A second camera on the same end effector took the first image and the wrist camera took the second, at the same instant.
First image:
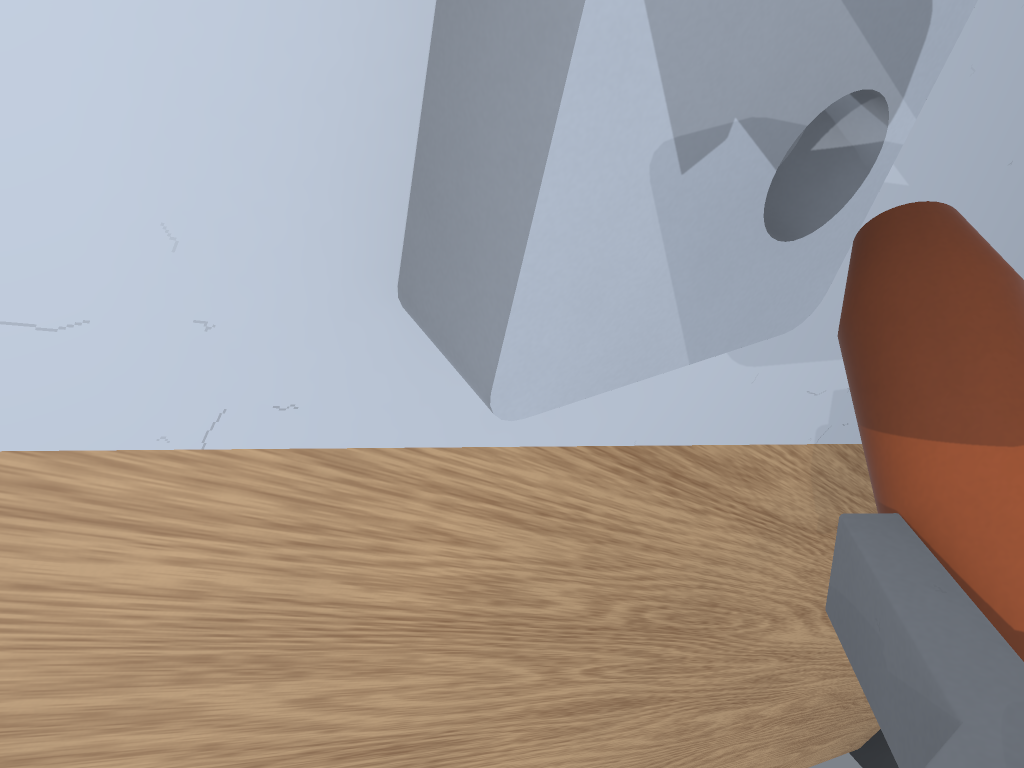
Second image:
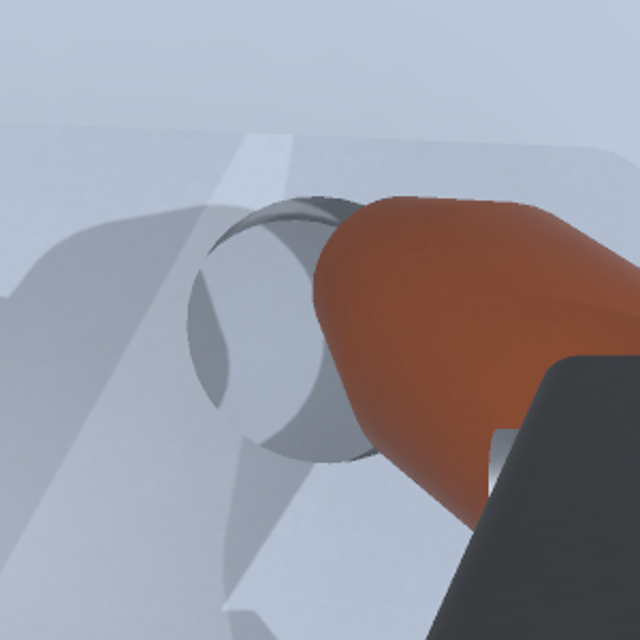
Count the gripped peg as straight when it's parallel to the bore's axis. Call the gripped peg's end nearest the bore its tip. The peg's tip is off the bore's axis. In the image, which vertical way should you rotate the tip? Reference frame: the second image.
Down
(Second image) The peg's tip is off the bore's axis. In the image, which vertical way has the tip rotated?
Up
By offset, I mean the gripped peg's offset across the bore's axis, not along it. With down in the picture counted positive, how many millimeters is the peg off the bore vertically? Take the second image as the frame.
-2.9 mm
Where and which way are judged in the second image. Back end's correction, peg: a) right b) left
b
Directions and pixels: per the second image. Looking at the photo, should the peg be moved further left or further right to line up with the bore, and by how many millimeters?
Further left, 2.8 mm
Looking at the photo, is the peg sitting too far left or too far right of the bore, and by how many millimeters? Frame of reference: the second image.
Too far right, 2.8 mm
